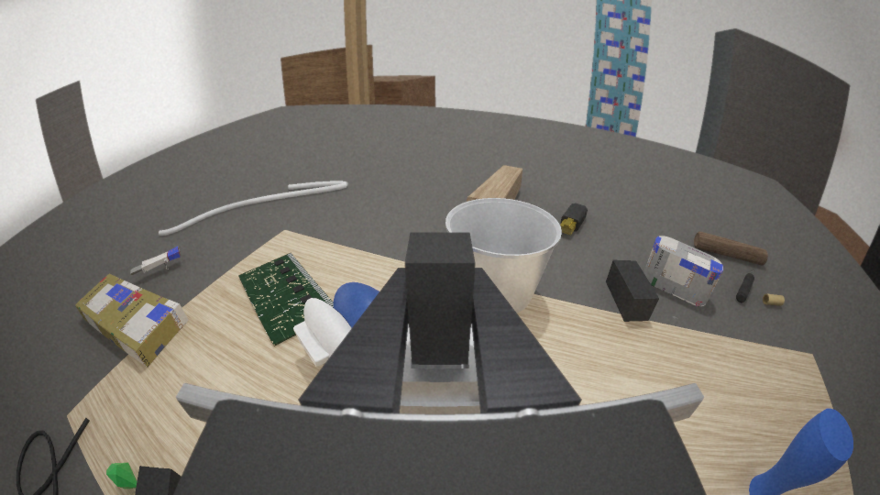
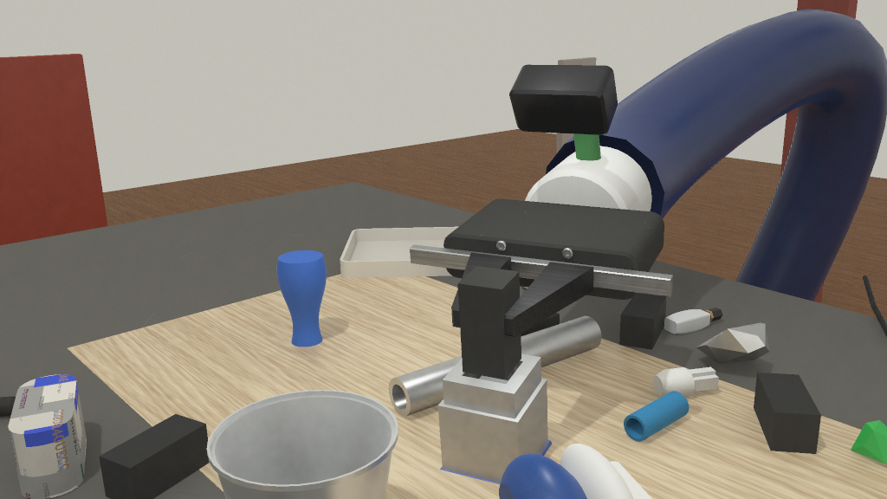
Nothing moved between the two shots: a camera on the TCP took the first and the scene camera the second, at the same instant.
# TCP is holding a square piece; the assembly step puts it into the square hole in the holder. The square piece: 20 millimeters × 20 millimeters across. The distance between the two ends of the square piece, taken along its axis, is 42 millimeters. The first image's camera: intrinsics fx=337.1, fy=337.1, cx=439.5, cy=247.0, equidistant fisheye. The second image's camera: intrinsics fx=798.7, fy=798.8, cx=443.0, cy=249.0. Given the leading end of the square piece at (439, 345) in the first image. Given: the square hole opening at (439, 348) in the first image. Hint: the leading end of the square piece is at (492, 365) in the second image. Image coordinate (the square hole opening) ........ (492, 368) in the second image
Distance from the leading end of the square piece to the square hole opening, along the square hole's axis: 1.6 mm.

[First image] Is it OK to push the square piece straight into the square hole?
Yes. It's lined up and straight, so push it straight in.
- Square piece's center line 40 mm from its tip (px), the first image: (439, 252)
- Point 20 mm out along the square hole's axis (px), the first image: (439, 307)
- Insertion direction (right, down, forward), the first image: [0.00, 0.88, 0.47]
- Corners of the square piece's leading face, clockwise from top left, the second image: (480, 351), (521, 358), (505, 379), (462, 371)
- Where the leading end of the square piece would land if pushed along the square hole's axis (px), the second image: (492, 368)
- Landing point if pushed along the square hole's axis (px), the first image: (439, 348)
